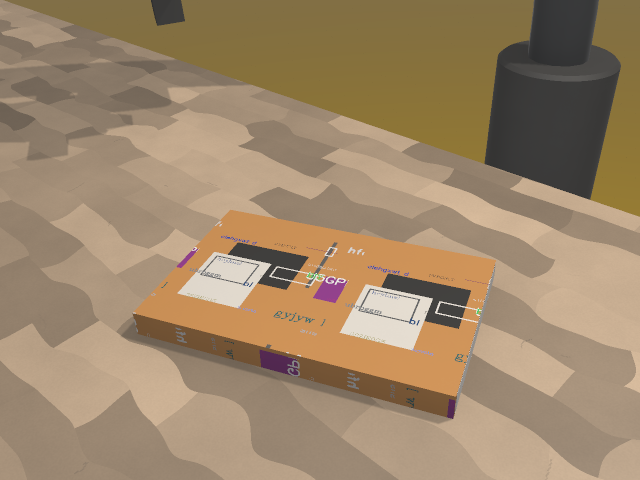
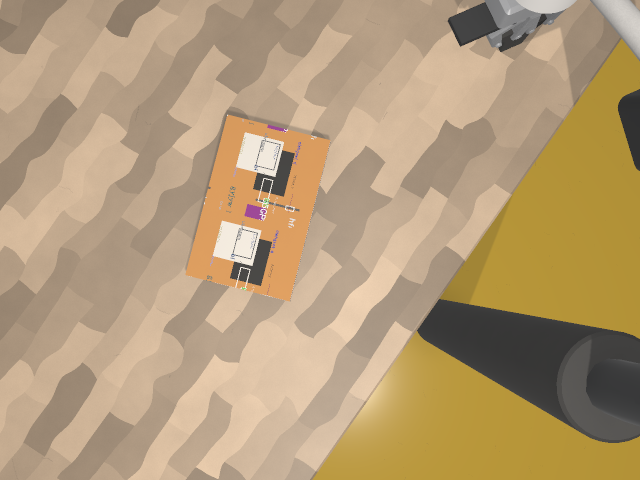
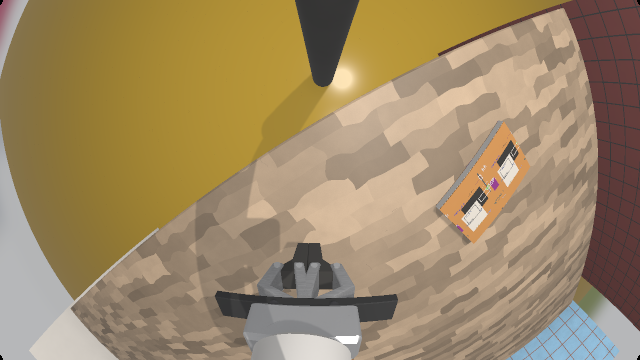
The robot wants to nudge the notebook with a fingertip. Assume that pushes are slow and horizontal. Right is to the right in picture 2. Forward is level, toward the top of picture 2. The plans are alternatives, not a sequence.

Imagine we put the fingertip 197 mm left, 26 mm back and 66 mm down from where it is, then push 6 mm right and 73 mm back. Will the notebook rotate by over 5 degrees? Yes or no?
No

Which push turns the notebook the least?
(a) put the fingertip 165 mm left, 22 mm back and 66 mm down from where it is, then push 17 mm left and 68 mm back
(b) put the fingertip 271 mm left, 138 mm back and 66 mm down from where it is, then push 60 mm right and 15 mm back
(a)

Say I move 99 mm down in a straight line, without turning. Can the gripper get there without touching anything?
No.
